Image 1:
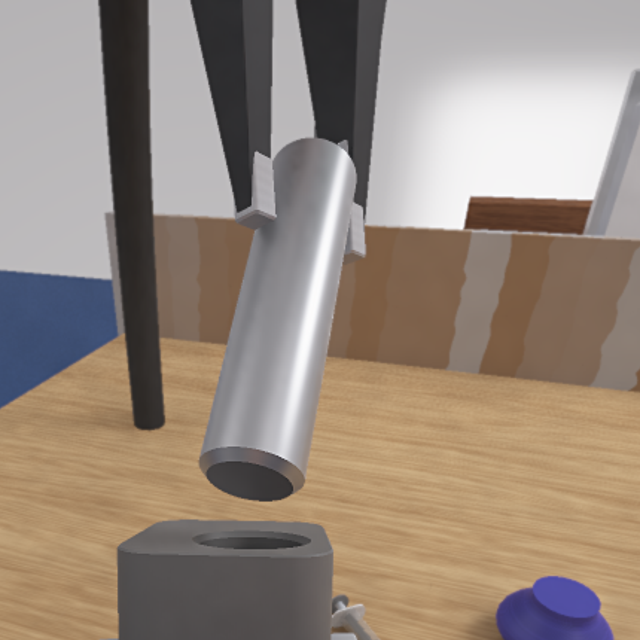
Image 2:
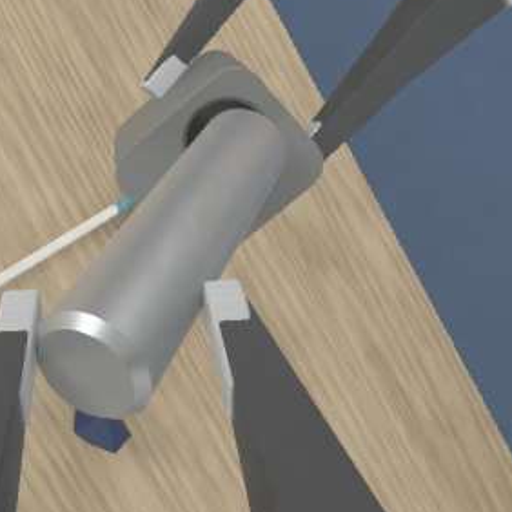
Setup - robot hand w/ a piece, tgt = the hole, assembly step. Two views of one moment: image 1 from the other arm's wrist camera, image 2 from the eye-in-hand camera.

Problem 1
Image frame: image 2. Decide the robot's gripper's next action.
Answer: Tilt the piece's tail end 26.9 degrees right and 12.2 degrees up in the image, pivoting on its tip. Move the piece 3 mm left and 2 mm down in the image. Then push it straight in.
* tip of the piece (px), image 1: (249, 482)
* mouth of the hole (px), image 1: (251, 539)
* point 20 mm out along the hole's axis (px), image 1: (252, 442)
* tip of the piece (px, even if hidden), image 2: (246, 145)
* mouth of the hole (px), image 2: (227, 141)
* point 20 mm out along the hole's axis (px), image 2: (240, 161)
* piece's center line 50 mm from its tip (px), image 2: (171, 251)
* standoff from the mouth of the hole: 12 mm
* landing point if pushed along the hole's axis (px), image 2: (238, 133)
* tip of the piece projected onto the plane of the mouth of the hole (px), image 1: (248, 541)
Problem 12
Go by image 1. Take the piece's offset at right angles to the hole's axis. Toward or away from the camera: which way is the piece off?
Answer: Toward the camera
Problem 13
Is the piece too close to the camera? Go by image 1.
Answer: Yes.
